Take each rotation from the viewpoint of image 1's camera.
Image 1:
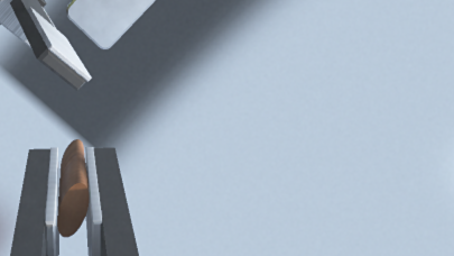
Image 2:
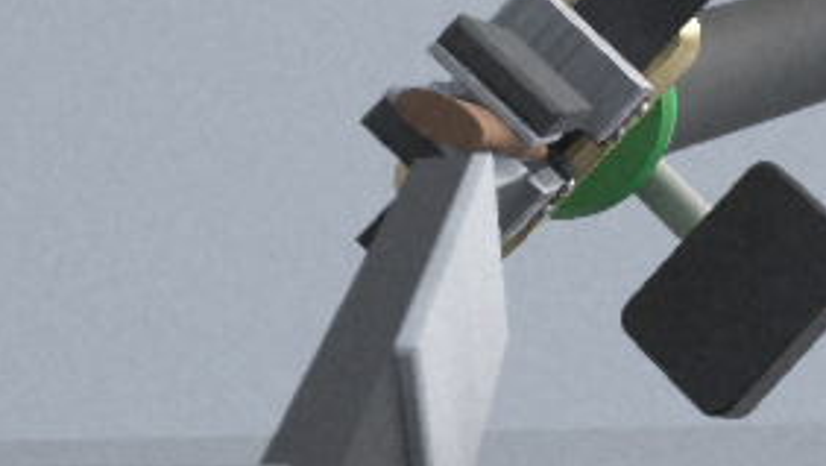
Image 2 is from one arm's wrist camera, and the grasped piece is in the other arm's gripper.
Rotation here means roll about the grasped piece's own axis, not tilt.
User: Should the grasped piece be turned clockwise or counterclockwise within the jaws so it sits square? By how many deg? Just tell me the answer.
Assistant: 18 degrees counterclockwise

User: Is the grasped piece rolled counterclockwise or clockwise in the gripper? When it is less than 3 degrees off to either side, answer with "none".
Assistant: clockwise
